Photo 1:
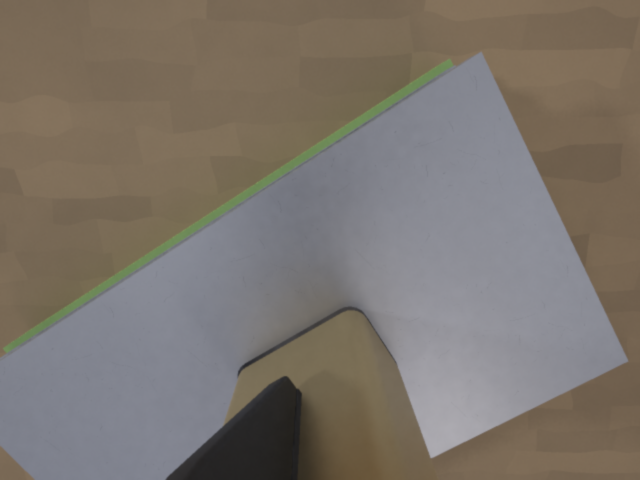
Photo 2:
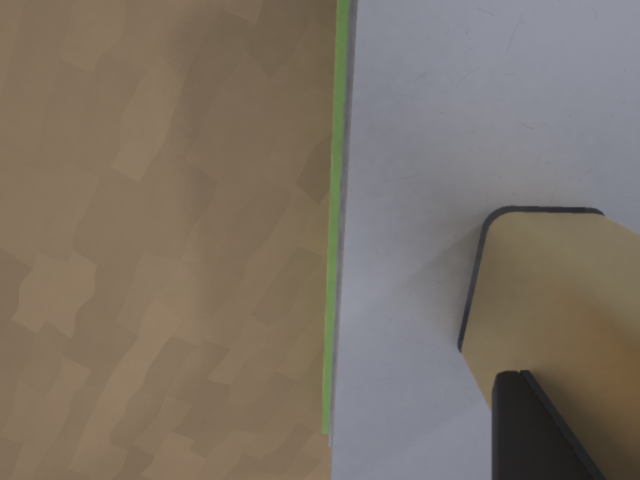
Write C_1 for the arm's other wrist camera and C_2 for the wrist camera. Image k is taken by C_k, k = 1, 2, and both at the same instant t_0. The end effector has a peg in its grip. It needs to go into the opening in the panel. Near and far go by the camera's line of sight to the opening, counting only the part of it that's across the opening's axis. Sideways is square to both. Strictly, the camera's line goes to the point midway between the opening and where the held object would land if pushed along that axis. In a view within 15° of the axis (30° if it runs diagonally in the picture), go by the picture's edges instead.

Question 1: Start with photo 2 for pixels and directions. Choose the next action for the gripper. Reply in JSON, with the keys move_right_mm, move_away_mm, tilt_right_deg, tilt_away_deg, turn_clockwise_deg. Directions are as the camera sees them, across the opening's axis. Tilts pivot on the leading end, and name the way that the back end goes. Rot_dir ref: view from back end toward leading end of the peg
{"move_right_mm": 0.2, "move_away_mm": -0.2, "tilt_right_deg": 0, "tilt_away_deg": 0, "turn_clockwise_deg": 0}

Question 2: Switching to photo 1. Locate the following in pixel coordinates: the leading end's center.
(318, 376)

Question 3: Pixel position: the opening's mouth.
(317, 373)

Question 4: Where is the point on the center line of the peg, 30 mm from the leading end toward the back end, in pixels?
(319, 474)

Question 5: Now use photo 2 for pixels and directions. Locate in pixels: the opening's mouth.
(526, 289)

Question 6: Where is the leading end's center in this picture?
(530, 295)

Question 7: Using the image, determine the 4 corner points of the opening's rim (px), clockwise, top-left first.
(486, 205), (613, 207), (559, 360), (454, 358)

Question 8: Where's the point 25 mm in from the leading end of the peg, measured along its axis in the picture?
(611, 381)

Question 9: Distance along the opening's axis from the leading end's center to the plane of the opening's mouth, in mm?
1.9 mm

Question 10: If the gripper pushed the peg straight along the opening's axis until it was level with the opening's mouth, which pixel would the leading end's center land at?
(526, 291)

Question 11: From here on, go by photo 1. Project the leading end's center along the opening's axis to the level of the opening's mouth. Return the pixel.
(318, 372)
